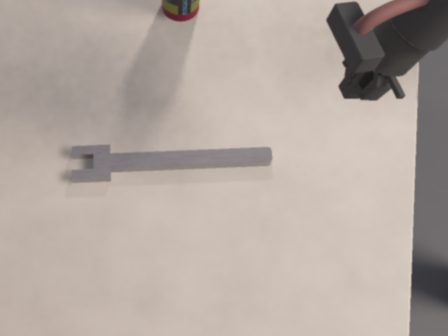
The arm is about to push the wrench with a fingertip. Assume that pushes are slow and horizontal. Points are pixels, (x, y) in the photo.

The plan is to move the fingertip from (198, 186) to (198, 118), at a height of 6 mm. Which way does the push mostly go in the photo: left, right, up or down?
up

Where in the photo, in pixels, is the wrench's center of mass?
(163, 160)

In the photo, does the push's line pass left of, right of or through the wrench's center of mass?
Right of it

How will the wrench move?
It slides, and turns counterclockwise by about 35° (seen from above).
